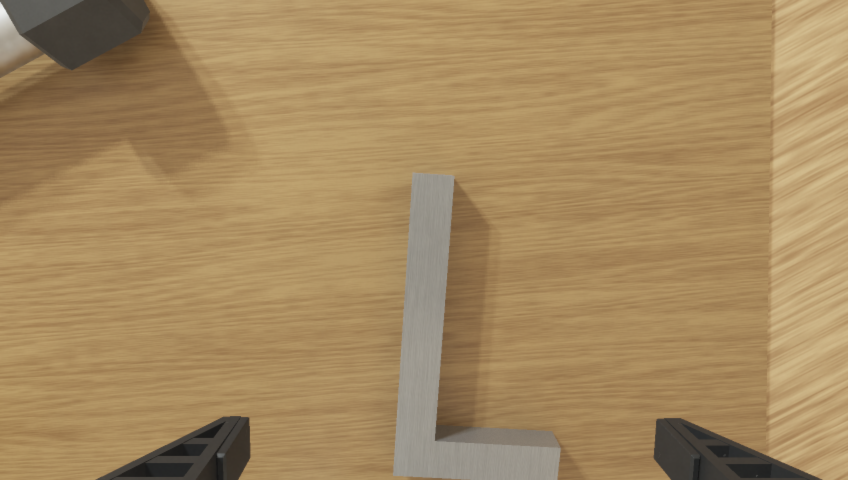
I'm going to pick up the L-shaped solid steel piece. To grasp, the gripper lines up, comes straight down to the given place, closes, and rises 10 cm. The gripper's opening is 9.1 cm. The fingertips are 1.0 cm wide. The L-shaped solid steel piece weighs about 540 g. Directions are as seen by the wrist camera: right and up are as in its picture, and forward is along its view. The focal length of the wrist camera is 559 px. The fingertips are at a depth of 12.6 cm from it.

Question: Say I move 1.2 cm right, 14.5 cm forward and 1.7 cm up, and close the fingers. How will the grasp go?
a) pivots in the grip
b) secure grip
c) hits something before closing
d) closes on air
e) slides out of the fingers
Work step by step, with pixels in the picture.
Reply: Open fingertips: (368, 295) and (555, 296)
Their height above the table: 0.9 cm
Way in: clear.
The fingers overlap it by 0.8 cm from their tips.
Width at the pads: 2.2 cm
Once gripped, the pads press on it about 15° from head-on.
Weight: about 540 g
Center of mass: (443, 364), 3.6 cm horizontally from the middle of where it's gripped
That's more twist than the pads can resist.
Answer: a
